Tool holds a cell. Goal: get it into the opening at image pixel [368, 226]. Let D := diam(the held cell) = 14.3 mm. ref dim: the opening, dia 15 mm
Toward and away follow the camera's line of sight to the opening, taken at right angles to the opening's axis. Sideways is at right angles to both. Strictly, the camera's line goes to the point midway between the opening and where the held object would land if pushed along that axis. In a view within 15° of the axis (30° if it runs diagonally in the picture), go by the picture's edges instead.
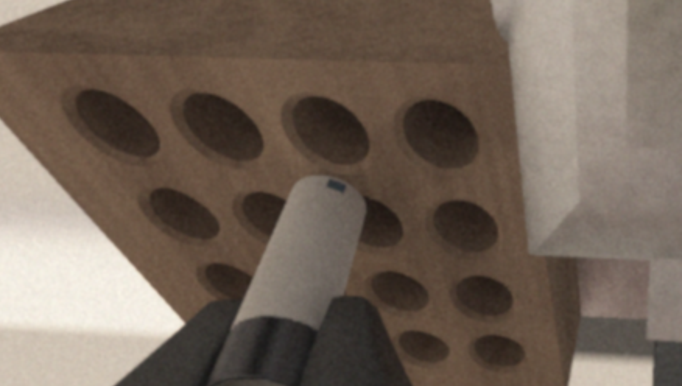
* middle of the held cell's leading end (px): (330, 202)
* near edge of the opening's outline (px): (382, 208)
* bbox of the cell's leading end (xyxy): [292, 174, 366, 227]
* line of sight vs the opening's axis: 47°
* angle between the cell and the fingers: 21°
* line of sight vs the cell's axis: 41°
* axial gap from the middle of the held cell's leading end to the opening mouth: 2.1 mm
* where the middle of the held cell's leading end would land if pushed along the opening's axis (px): (334, 196)
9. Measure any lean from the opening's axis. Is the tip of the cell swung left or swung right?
It's swung left.
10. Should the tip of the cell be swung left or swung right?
It should be swung right.
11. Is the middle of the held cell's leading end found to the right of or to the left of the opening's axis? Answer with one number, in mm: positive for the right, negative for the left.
-8.9
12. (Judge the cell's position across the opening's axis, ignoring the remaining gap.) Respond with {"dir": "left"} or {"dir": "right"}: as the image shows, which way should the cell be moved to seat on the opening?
{"dir": "right"}
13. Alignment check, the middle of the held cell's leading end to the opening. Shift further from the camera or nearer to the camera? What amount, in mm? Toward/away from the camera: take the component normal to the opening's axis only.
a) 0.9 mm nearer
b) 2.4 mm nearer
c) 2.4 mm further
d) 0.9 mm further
c
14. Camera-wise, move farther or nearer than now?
Farther
